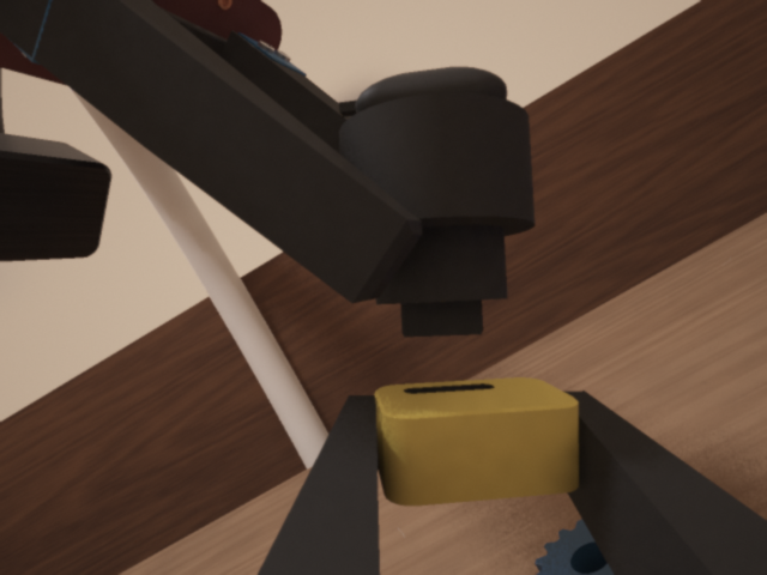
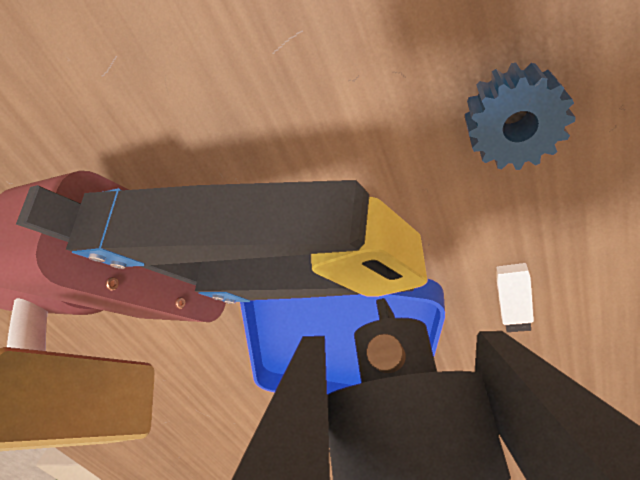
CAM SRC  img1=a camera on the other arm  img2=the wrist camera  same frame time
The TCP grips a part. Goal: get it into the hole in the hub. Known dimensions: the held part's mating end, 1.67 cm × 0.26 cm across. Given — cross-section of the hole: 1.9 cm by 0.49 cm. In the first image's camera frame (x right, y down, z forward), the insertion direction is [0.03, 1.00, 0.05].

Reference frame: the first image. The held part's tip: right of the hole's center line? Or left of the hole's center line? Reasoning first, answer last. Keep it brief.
Tip at [442, 335], hole at [449, 388]
Gap along the axis ≈ 11.1 mm
Pushed straight in, it lands at [443, 388]
Its miss has a component of 5.4 px left
Scale that way ≈ 4.87 px/mm
Offset = 5.4 / 4.87 = 1.1 mm
=> left

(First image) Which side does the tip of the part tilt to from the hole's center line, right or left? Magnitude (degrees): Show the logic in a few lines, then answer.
Tip at [442, 335]
50 mm back along its center line: [430, 96]
If it were straight, that would be at [435, 88]
The difference has a component of 5.6 px left
At about 4.91 px/mm, that's 5.6 / 4.91 = 1.1 mm
Its back end leans asin(1.1 / 50) = 1° that way, so its tip points right
=> 1° right

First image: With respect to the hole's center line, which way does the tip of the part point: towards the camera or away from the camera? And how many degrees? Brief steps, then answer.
If it were straight, the part would be seen about 81° from end-on
It's seen about 86° from end-on
Its back end leans 86 - 81 = 5° away from the camera, so its tip points towards the camera
=> 5° towards

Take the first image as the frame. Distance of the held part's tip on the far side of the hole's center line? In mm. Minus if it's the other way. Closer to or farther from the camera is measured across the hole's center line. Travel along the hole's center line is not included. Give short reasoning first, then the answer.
The first image: tip at [442, 335], hole at [449, 388]
The second image: tip at [385, 307], hole at [383, 270]
Let g be the gap along the axis, d the offset away from the first image's camera, and s the offset to the right in the first image
s ≈ -1.1 mm
In the first image it looks 10.7 mm out along the axis: 0.97 g + 0.25 d = 10.7
In the second image it looks -0.4 mm across the axis (right is positive): 0.98 d + 0.21 s = -0.4
Solving: g = 11.1 mm, d = -0.2 mm
=> -0.2

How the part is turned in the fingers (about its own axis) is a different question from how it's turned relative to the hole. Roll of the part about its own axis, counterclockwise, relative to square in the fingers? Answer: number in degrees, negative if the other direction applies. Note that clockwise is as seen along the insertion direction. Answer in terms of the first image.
17

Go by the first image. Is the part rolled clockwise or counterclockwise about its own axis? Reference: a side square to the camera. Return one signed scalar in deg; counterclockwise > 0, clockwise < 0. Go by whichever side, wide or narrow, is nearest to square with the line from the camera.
-4

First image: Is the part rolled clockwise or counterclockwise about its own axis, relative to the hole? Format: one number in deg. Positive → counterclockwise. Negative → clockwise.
-17

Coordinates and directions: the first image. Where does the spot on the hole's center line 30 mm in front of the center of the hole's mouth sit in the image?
[445, 243]

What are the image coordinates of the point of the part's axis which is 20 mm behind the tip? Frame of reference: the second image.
[400, 383]

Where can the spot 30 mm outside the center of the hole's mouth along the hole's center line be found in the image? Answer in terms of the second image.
[395, 380]

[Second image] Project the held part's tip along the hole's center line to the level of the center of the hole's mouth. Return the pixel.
[381, 269]
